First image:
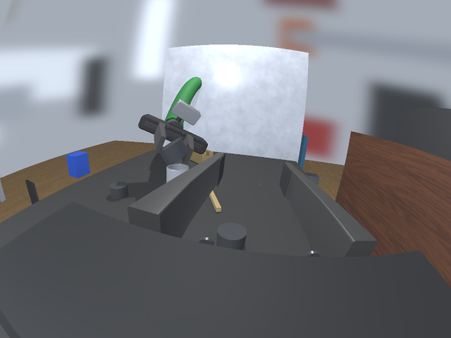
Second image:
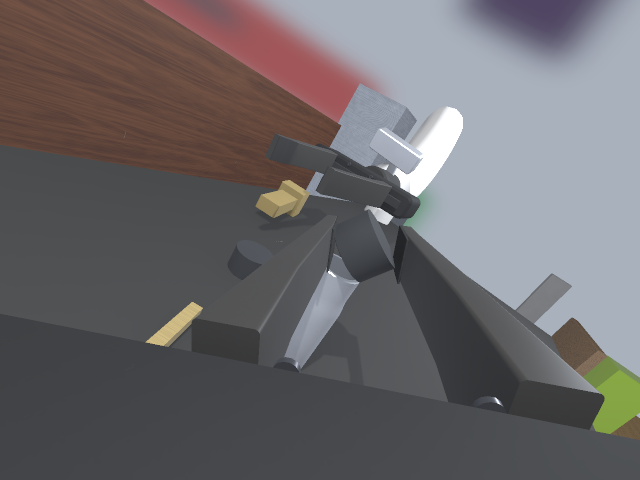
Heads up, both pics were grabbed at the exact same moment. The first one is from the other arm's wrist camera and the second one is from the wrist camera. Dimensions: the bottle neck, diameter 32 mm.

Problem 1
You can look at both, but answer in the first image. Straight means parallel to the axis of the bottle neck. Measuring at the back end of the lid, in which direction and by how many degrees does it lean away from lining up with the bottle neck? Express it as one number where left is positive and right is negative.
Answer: +31°
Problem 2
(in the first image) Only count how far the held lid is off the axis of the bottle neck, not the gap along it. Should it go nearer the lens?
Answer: Yes
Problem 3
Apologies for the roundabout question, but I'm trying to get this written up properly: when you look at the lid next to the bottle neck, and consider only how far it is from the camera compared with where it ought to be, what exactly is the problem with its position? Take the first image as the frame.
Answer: It's too far from the camera
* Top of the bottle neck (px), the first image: x=177, y=166
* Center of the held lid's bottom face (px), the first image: x=177, y=157
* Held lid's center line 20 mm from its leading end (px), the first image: x=170, y=145
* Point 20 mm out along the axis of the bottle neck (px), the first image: x=177, y=152
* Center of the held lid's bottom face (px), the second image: x=348, y=253
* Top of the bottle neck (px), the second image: x=339, y=266
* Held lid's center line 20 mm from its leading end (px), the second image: x=379, y=239
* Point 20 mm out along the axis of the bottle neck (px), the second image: x=356, y=240
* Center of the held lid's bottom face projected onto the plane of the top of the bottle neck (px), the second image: x=337, y=269
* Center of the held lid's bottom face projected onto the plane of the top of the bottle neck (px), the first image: x=177, y=165
